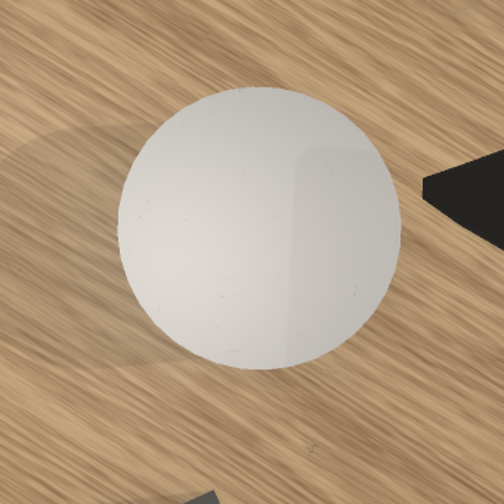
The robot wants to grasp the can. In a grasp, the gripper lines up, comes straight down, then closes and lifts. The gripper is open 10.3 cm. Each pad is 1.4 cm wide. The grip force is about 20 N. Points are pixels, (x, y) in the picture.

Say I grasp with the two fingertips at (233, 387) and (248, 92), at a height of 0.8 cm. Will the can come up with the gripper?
Yes.
